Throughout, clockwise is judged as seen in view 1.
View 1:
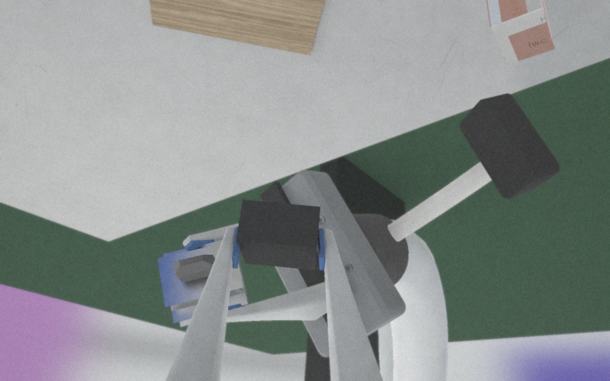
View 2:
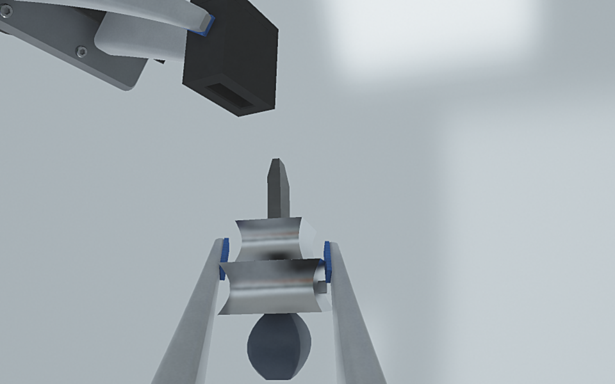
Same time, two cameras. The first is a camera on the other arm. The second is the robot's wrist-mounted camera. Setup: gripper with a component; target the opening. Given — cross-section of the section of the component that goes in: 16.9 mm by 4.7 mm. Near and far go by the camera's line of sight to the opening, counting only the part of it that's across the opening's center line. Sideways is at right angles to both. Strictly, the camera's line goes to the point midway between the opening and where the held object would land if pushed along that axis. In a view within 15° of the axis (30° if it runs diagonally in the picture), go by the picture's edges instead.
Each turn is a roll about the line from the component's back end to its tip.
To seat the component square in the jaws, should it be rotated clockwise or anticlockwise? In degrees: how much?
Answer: 13° anticlockwise
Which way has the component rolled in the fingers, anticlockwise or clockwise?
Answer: Clockwise
